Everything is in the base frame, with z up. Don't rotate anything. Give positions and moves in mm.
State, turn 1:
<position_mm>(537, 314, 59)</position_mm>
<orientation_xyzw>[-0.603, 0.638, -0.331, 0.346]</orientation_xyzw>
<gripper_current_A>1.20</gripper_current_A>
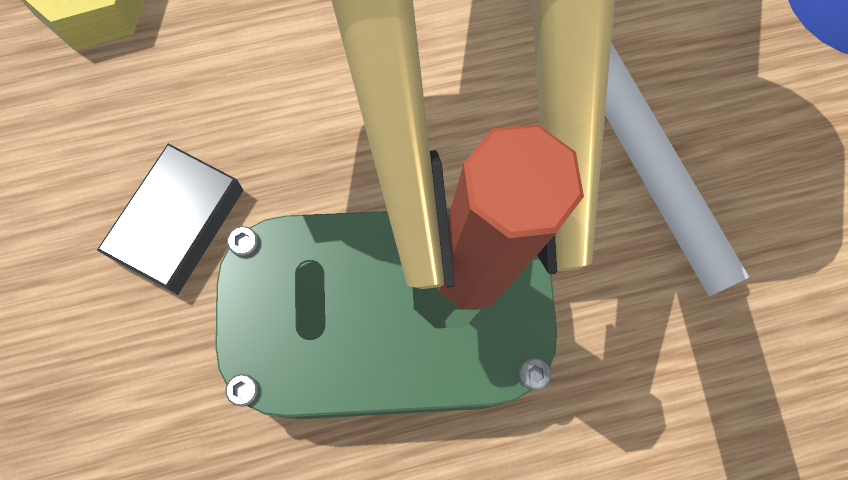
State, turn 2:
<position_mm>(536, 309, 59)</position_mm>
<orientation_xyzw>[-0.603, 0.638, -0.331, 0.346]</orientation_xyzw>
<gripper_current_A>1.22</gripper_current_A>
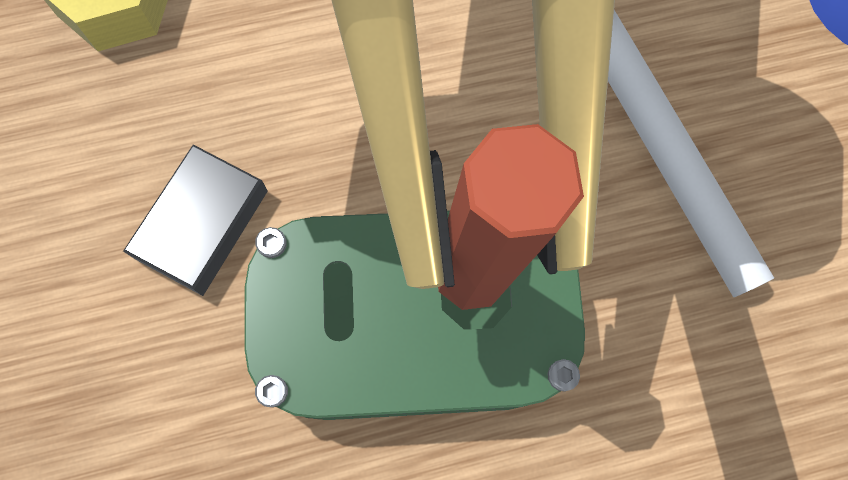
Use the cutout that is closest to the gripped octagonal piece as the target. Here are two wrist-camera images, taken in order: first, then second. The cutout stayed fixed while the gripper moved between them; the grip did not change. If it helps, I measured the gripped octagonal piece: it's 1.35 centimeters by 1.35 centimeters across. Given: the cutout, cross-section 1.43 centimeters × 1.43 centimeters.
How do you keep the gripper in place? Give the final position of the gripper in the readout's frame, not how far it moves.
(536, 309, 59)

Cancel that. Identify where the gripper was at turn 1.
(537, 314, 59)
